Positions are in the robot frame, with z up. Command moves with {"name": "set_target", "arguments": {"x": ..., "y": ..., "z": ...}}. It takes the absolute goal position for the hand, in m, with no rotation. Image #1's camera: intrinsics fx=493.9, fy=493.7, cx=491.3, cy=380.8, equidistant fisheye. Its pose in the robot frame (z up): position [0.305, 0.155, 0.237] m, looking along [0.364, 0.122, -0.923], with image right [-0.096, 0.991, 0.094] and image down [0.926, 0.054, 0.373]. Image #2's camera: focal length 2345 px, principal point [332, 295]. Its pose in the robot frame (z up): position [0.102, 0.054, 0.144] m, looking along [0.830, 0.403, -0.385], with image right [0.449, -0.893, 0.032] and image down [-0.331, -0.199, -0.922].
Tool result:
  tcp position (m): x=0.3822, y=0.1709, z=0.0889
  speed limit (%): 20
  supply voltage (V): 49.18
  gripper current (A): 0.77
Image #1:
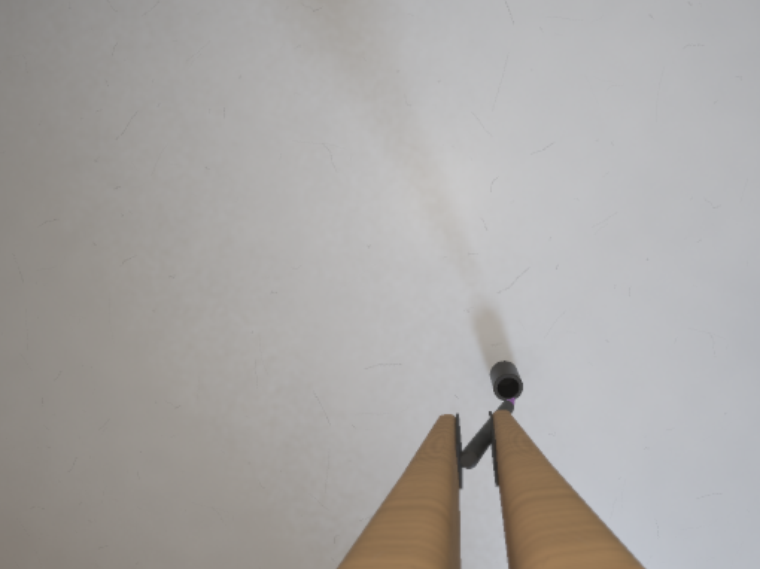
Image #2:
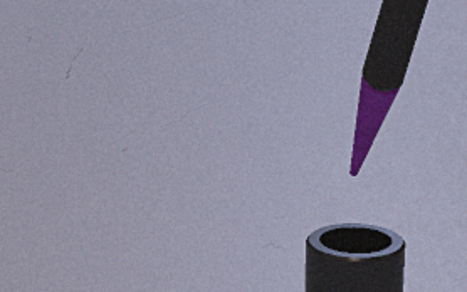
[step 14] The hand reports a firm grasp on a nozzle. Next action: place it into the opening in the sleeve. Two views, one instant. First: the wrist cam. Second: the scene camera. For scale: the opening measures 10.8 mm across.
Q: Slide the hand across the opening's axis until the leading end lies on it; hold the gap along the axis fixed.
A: {"name": "set_target", "arguments": {"x": 0.3808, "y": 0.1694, "z": 0.0889}}

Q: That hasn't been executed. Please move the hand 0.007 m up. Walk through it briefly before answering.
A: Now at x=0.3822, y=0.1709, z=0.0889
Move by x=0.0000, y=0.0000, z=0.0070
x: 0.3822 + 0.0000 = 0.3822
y: 0.1709 + 0.0000 = 0.1709
z: 0.0889 + 0.0070 = 0.0959
Answer: {"name": "set_target", "arguments": {"x": 0.3822, "y": 0.1709, "z": 0.0959}}
